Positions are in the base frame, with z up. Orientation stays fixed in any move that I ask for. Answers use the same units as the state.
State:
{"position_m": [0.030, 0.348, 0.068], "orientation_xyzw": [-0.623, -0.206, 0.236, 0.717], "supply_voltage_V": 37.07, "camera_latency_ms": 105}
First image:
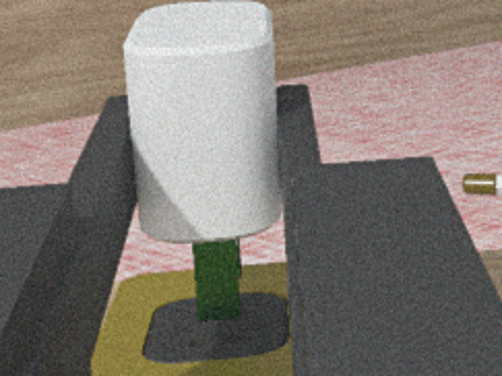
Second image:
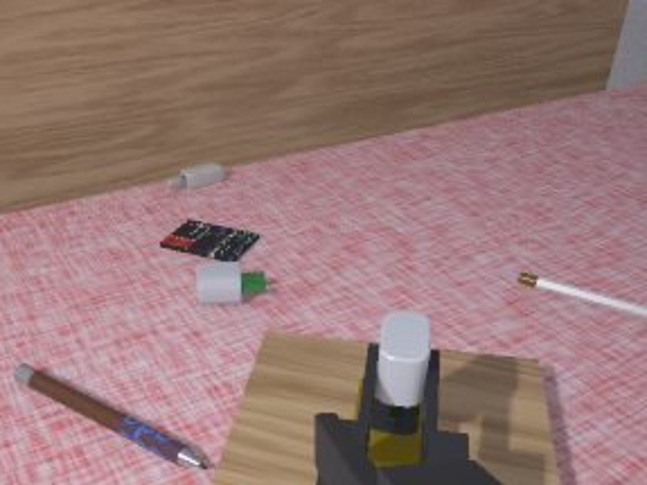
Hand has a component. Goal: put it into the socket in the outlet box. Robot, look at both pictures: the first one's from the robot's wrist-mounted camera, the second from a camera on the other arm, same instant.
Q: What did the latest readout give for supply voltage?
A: 37.07 V
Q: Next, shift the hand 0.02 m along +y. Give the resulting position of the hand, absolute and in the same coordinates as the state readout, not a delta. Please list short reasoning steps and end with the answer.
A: Now at [0.030, 0.348, 0.068]
Move by [0.000, 0.020, 0.000]
x: 0.030 + 0.000 = 0.030
y: 0.348 + 0.020 = 0.368
z: 0.068 + 0.000 = 0.068
=> [0.030, 0.368, 0.068]
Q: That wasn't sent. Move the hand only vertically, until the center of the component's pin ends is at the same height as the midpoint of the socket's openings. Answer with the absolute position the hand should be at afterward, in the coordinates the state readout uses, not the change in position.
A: [0.030, 0.348, 0.065]
